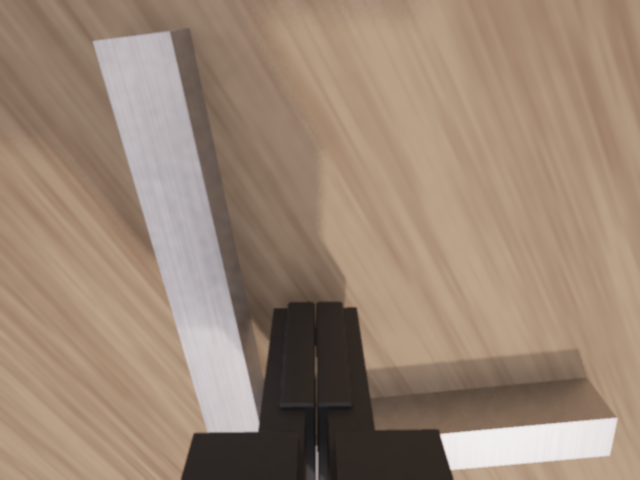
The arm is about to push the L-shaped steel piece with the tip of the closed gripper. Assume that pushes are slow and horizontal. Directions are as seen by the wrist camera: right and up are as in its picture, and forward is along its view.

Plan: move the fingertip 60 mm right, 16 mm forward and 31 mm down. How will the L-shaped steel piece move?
It slides, and turns clockwise by about 10° (seen from above).

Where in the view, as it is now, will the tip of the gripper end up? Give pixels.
(509, 425)

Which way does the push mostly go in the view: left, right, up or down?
right

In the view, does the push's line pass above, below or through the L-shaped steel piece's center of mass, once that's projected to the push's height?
Above it

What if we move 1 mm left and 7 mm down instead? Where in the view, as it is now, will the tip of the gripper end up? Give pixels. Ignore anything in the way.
(311, 361)
